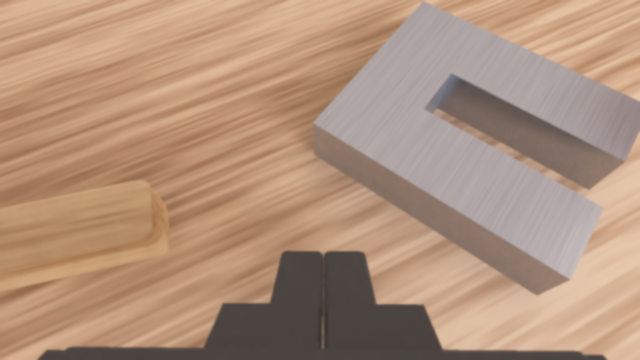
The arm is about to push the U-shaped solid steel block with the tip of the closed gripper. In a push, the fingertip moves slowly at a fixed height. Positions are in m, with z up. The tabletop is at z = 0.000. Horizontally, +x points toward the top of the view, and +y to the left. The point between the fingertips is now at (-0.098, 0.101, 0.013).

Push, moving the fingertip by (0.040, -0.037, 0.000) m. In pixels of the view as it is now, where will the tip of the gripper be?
(422, 164)

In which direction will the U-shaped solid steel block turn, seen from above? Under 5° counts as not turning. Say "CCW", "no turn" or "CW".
no turn

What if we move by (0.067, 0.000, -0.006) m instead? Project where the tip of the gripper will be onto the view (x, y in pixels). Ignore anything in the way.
(322, 116)
